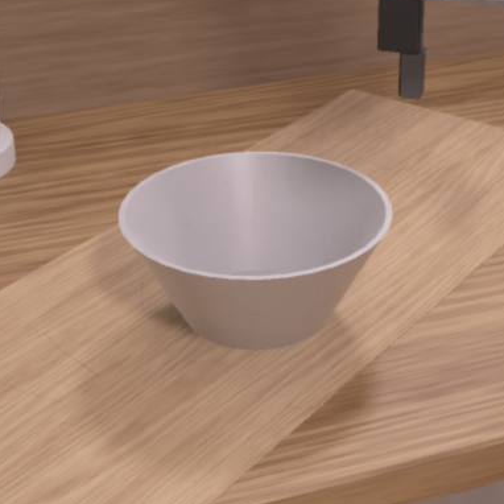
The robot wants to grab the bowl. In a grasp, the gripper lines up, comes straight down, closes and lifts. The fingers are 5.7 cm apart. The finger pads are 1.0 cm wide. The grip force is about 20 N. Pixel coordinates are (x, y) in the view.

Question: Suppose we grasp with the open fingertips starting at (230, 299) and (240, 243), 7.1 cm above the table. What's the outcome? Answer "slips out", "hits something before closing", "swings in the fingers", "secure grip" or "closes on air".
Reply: closes on air
